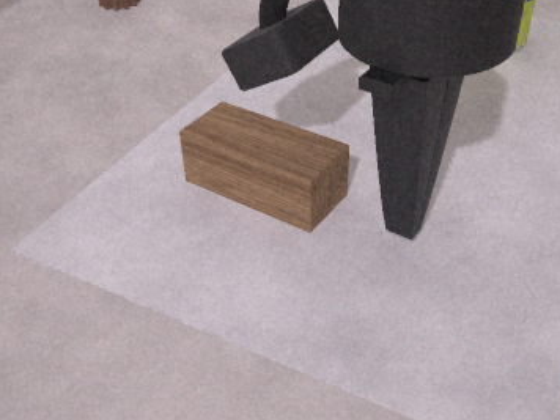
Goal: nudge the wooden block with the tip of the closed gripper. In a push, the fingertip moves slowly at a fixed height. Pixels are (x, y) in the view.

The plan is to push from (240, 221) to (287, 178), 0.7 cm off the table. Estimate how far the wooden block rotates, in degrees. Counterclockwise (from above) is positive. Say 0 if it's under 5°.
23
